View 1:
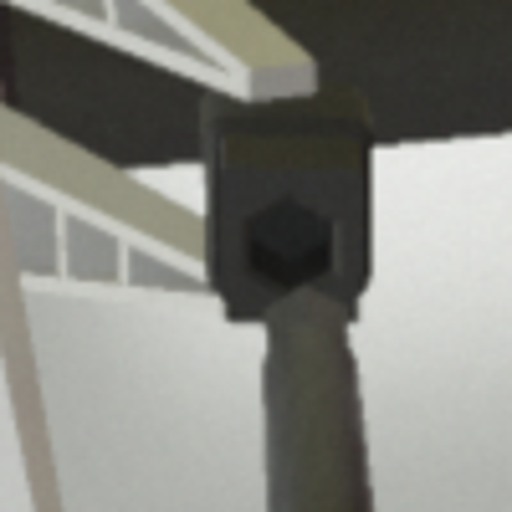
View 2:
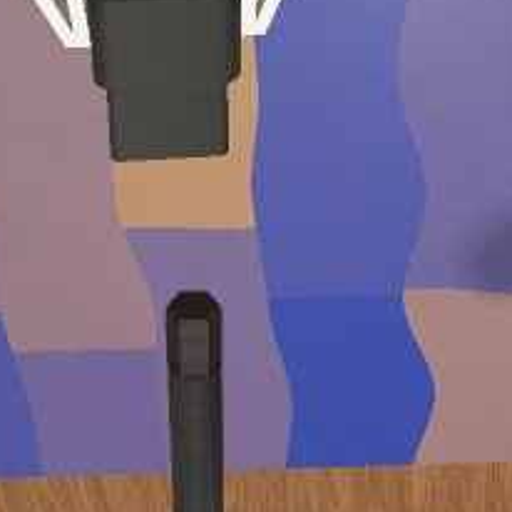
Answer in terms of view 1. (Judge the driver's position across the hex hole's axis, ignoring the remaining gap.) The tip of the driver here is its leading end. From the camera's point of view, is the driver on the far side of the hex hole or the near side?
The near side

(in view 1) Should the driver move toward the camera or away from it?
away

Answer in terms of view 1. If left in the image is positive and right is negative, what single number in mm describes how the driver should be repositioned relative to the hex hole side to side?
+0.8 mm

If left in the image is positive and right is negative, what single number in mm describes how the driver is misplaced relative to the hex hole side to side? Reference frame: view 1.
-0.8 mm

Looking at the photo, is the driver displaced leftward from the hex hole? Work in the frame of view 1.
No
